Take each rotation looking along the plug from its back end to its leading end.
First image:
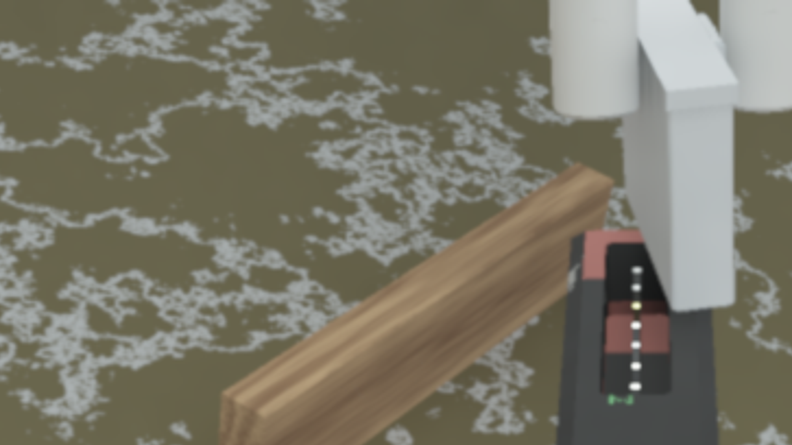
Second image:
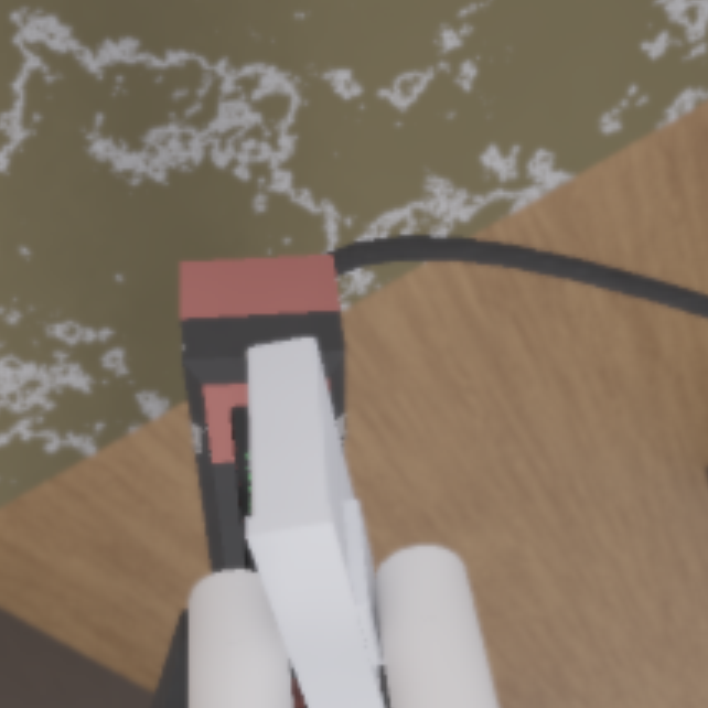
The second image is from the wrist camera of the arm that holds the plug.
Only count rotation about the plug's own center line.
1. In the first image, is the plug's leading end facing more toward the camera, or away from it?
away

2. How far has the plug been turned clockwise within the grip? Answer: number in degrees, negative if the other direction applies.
-5

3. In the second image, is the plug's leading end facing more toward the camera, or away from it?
away
